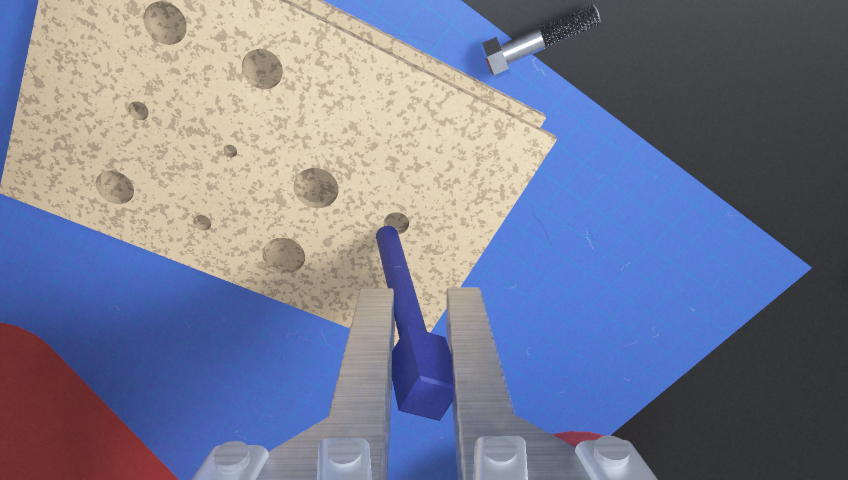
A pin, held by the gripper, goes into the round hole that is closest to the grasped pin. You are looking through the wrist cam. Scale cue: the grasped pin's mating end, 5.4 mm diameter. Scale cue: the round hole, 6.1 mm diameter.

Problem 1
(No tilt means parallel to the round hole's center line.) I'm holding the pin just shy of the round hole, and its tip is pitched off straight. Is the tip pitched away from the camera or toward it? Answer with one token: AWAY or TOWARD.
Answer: AWAY

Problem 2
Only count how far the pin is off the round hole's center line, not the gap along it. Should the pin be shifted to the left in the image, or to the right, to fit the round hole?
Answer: It should be shifted to the right.

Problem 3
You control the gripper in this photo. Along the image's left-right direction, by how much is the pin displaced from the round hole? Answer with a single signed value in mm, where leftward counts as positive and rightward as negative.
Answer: +2 mm

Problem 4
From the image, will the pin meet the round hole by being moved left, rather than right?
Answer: No

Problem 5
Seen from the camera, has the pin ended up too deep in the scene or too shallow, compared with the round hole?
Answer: Too deep

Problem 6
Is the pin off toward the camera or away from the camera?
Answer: away from the camera

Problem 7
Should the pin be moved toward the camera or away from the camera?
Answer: toward the camera

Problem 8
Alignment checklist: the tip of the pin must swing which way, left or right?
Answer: right

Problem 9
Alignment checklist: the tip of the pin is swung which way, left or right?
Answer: left

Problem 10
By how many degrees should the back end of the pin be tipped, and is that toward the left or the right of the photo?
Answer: 9°, toward the left.
